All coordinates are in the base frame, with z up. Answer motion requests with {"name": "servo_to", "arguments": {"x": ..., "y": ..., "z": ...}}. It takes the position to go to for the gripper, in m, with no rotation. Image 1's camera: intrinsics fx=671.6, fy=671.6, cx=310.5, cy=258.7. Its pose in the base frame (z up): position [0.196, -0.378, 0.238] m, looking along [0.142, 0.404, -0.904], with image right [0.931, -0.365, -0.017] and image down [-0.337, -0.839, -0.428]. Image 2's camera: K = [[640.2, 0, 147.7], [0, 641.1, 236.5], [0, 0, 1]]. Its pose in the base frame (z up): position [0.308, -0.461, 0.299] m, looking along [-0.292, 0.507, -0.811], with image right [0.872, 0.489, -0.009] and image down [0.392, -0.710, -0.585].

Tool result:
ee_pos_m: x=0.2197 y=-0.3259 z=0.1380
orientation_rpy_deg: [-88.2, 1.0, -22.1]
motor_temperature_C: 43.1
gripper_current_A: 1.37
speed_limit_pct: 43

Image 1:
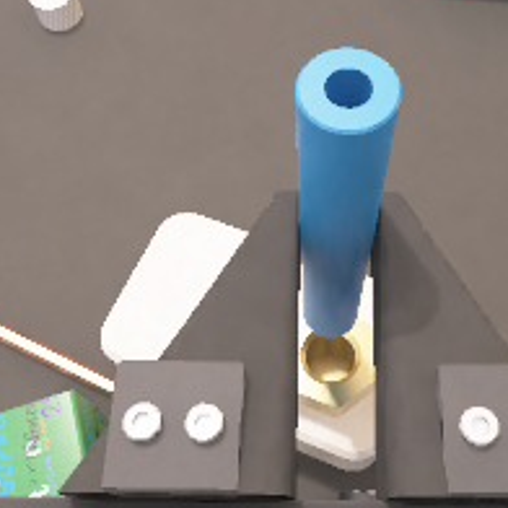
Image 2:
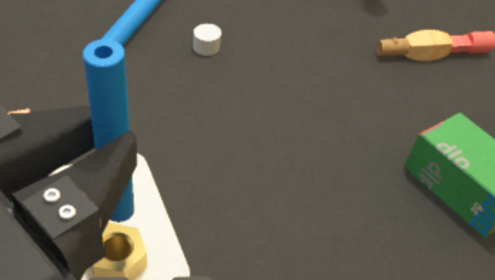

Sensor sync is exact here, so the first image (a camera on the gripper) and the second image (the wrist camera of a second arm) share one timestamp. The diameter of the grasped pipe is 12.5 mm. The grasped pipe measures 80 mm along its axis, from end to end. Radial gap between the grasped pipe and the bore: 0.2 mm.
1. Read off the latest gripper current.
1.37 A
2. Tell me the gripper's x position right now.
0.2197
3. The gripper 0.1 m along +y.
{"name": "servo_to", "arguments": {"x": 0.2197, "y": -0.2259, "z": 0.1380}}
